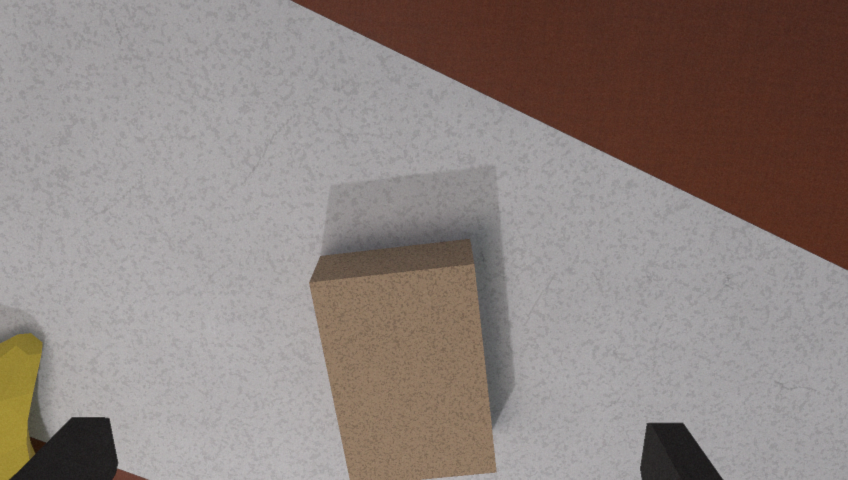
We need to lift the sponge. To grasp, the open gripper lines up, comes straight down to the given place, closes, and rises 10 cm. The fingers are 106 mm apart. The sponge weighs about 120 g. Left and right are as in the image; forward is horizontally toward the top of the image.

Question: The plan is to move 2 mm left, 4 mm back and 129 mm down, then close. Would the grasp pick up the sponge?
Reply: No

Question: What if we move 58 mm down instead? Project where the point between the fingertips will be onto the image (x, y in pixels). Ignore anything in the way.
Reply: (393, 311)

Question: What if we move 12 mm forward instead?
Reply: (376, 392)

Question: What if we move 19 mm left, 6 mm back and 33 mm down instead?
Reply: (314, 377)

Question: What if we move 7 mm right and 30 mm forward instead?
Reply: (410, 309)

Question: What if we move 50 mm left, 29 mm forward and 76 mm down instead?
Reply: (224, 194)

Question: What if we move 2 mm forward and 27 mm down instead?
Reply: (386, 364)

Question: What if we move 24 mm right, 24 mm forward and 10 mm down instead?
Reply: (499, 313)

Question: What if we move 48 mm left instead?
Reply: (140, 441)
